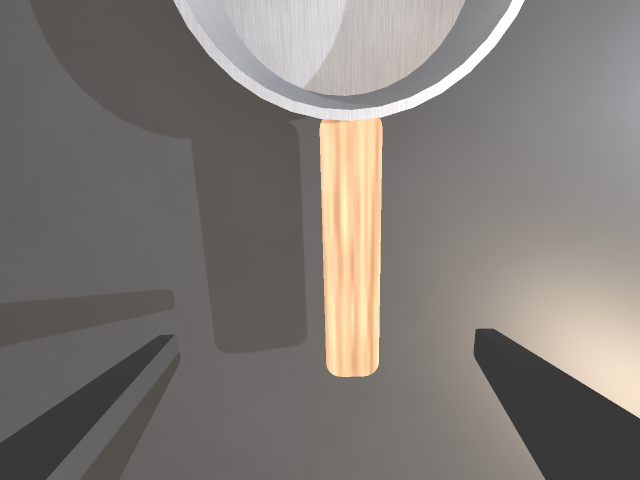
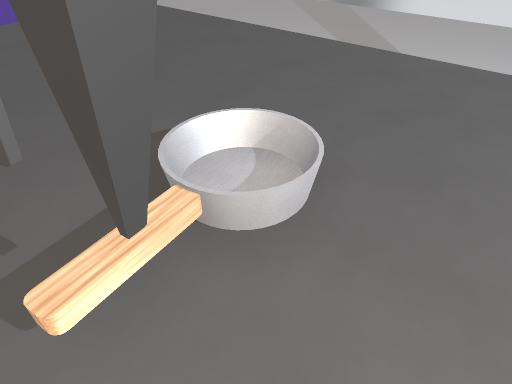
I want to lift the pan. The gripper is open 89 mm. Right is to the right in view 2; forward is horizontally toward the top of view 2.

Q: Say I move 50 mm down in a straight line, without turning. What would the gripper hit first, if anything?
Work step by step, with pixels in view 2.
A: Path of the gripper's tip: [65, 193] to [95, 263]
Height above the table: 69 mm to 20 mm
Nothing is in the way.
Answer: Nothing
